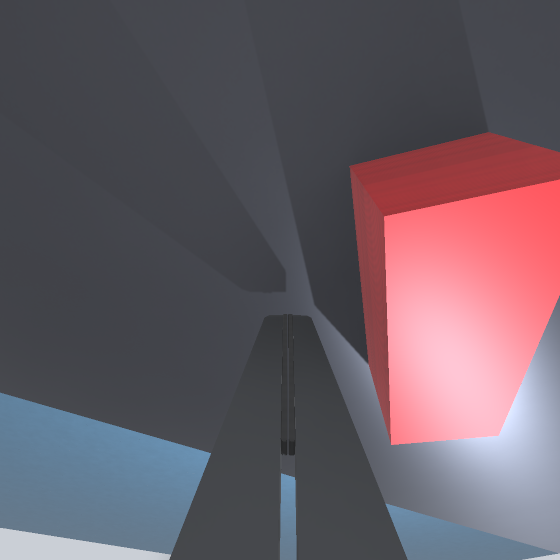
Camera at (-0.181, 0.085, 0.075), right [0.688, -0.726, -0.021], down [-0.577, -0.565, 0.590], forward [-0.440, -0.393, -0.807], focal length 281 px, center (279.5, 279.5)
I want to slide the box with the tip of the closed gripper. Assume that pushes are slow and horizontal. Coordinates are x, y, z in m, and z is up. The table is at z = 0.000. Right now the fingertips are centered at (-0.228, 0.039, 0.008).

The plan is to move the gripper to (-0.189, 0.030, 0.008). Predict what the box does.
It slides, and turns clockwise by about 25° (seen from above).

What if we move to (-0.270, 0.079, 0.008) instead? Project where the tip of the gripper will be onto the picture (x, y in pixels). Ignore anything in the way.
(116, 327)

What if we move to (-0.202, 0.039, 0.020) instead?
(358, 301)

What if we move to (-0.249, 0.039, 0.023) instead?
(241, 389)
